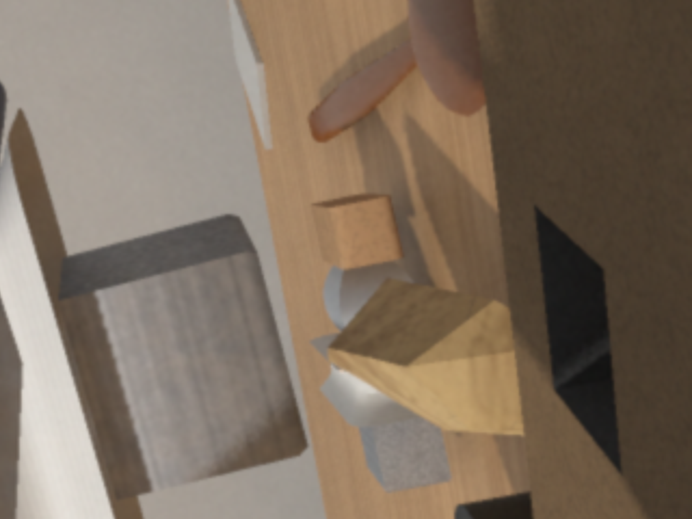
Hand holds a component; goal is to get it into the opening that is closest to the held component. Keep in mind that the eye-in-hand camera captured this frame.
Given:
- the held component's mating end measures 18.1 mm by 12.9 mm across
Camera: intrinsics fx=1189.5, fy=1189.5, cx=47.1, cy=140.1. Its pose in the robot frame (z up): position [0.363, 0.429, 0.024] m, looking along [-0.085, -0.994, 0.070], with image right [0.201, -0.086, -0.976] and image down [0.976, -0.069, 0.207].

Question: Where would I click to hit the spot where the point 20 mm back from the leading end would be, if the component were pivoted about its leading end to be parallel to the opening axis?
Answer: [48, 371]

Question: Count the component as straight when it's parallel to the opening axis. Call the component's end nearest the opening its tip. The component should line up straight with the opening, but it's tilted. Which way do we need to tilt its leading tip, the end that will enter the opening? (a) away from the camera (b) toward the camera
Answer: a

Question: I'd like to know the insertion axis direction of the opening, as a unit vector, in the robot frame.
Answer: [0.00, 0.00, -1.00]

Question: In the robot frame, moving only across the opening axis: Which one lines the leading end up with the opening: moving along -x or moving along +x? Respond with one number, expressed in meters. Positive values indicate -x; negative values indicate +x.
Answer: -0.0066

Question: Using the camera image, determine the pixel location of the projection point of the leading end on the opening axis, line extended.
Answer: [281, 392]

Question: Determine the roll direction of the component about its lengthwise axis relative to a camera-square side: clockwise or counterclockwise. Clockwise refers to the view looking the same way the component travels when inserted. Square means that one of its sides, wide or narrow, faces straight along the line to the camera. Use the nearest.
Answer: clockwise

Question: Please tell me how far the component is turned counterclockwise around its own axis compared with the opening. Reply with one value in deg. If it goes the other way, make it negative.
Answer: 7.8

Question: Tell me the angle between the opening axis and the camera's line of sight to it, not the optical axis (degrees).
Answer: 72.6 degrees

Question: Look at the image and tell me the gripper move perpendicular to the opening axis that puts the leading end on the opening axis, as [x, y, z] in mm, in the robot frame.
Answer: [6.6, -5.7, 0.0]

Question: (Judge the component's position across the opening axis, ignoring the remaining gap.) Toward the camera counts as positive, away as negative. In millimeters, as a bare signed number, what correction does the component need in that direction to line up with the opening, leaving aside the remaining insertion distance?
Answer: -6.5

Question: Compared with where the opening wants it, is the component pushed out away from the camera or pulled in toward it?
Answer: Pulled in

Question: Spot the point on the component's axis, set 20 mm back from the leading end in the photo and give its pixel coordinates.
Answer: [51, 382]

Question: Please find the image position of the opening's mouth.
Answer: [576, 335]

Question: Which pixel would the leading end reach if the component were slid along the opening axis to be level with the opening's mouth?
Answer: [581, 265]

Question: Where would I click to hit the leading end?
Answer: [272, 326]

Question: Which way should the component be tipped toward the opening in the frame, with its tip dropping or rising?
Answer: dropping

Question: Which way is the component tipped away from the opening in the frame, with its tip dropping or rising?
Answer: rising

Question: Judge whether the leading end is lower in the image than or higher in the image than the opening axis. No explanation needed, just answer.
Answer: higher

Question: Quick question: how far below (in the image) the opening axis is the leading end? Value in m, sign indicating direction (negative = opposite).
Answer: -0.0058
